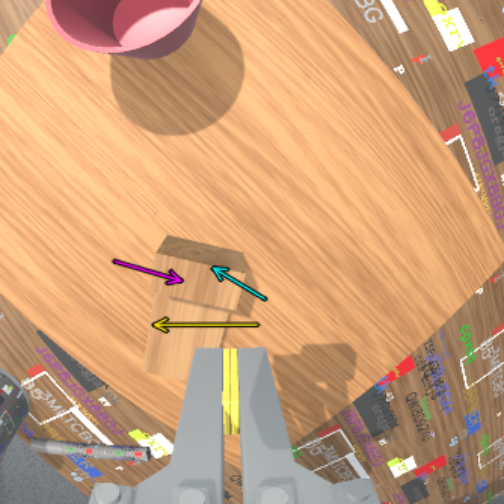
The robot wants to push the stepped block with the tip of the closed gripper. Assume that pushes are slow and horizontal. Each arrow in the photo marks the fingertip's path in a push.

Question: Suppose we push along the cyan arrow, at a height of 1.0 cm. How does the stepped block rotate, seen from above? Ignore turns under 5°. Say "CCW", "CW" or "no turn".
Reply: CCW
